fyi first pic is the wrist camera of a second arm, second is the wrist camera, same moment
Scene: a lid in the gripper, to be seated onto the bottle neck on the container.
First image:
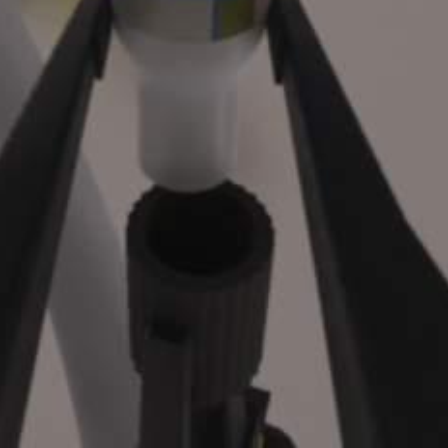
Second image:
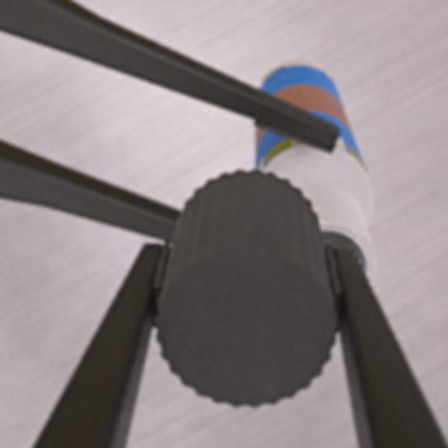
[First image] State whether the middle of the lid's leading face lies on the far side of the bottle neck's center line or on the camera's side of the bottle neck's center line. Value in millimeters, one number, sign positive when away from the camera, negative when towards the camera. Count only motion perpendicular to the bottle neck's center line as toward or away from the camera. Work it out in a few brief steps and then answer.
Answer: The first image: leading end at (199, 229), bottle neck at (186, 155)
The second image: leading end at (247, 237), bottle neck at (324, 268)
Let g be the gap along the axis, d the offset away from the first image's camera, and s the offset to the right in the first image
s ≈ 2.4 mm
In the first image it looks 10.6 mm out along the axis: 0.7 g - 0.71 d + 0.01 s = 10.6
In the second image it looks -10.5 mm across the axis (right is positive): 0.89 d + 0.46 s = -10.5
Solving: g = 1.9 mm, d = -13.0 mm
So: -13.0
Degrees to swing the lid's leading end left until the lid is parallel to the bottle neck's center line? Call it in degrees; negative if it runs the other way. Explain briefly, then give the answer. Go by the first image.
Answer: Leading end at (199, 229)
20 mm back along its center line: (196, 312)
If it were straight, that would be at (196, 312)
The difference has a component of 0.0 px left
At about 6.26 px/mm, that's 0.0 / 6.26 = 0.0 mm
Its rear end leans asin(0.0 / 20) = 0° that way
So: 0
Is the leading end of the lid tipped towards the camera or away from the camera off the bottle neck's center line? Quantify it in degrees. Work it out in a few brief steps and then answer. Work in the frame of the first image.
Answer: Leading end at (199, 229)
20 mm back along its center line: (196, 312)
If it were straight, that would be at (196, 312)
The difference has a component of 0.0 px towards the camera
At about 5.42 px/mm, that's 0.0 / 5.42 = 0.0 mm
Its rear end leans asin(0.0 / 20) = 0° that way
So: 0°
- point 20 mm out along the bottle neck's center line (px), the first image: (184, 238)
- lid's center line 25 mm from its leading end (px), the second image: (245, 316)
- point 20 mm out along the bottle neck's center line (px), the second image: (334, 332)
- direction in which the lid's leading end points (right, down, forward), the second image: [0.09, -0.40, 0.91]
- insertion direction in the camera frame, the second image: [0.09, -0.40, 0.91]
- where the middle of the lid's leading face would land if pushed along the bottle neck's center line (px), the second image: (247, 232)
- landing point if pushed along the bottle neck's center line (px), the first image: (200, 221)
